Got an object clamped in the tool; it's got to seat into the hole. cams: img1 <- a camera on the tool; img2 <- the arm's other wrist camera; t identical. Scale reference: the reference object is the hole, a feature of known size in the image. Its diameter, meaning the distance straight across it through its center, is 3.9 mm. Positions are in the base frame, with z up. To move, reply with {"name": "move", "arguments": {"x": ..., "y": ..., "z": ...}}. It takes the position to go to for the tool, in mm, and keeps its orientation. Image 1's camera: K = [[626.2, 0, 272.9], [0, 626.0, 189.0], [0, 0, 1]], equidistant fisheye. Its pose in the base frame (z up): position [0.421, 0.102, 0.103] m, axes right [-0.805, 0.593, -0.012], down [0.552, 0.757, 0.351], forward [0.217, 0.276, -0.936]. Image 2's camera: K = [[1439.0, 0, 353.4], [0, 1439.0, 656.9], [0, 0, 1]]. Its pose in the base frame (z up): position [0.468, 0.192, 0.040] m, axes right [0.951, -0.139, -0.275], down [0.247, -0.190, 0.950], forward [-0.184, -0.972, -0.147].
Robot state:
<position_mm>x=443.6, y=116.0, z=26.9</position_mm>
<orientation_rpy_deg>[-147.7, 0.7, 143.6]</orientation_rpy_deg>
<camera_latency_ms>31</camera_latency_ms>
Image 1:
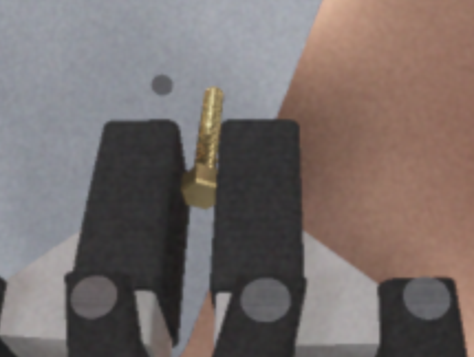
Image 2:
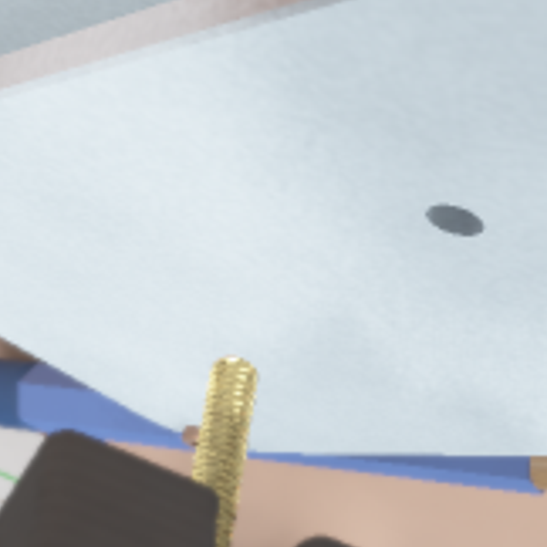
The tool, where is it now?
x=443.6, y=116.0, z=26.9
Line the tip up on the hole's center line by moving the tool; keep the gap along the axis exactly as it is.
{"name": "move", "arguments": {"x": 453.0, "y": 110.9, "z": 26.9}}
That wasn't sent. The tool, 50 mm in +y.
{"name": "move", "arguments": {"x": 443.6, "y": 166.0, "z": 26.9}}
